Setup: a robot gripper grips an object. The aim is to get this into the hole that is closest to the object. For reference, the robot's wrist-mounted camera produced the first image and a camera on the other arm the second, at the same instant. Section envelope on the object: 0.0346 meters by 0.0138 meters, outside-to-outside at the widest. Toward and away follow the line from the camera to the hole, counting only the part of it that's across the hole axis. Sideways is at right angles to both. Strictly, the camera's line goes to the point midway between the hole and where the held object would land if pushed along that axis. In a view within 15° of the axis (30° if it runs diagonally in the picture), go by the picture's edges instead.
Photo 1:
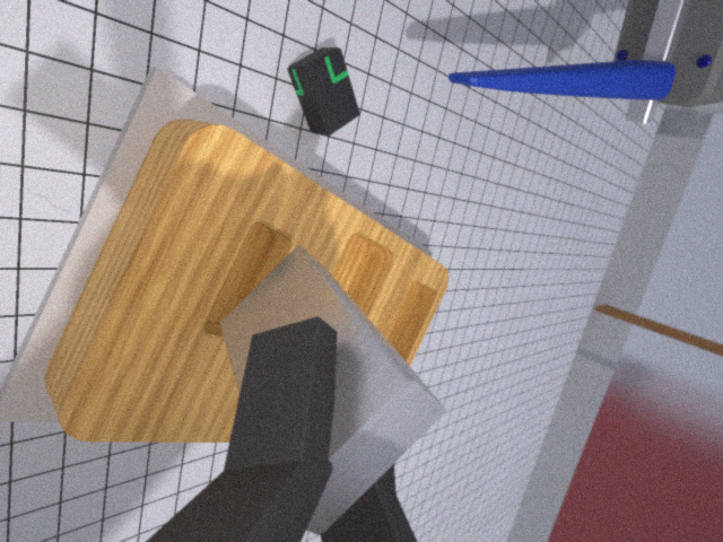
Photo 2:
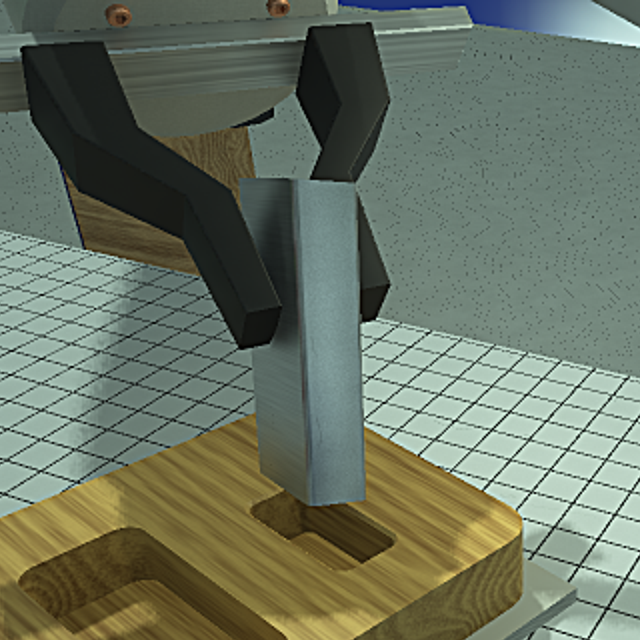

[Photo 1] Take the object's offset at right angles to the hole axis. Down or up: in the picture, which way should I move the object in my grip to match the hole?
down

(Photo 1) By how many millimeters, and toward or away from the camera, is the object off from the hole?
1 mm away from the camera.

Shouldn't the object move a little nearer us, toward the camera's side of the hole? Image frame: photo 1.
Yes

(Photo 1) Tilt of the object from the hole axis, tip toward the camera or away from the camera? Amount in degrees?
12.4° away

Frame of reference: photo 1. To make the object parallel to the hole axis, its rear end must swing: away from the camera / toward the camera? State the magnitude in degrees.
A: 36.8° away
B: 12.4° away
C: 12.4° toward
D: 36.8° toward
B

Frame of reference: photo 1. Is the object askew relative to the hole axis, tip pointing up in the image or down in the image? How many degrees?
14.2° up

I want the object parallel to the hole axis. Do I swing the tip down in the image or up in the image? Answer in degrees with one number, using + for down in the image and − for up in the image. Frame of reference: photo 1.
14.2

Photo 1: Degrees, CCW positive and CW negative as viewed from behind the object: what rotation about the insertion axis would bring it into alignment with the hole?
15.0°

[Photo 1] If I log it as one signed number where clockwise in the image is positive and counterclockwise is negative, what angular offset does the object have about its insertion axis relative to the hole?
15.0°
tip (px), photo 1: (274, 297)
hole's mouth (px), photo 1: (252, 284)
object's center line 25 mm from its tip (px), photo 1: (297, 340)
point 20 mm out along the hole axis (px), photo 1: (287, 307)
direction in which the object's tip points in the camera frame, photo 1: [-0.40, -0.41, 0.82]
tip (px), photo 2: (311, 485)
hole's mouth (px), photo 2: (319, 522)
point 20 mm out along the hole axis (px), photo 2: (308, 453)
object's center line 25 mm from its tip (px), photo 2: (305, 379)
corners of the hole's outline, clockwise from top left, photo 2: (242, 506), (300, 479), (398, 539), (340, 572)
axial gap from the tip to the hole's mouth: 12 mm
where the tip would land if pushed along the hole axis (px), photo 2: (317, 525)
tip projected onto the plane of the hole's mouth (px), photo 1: (255, 284)
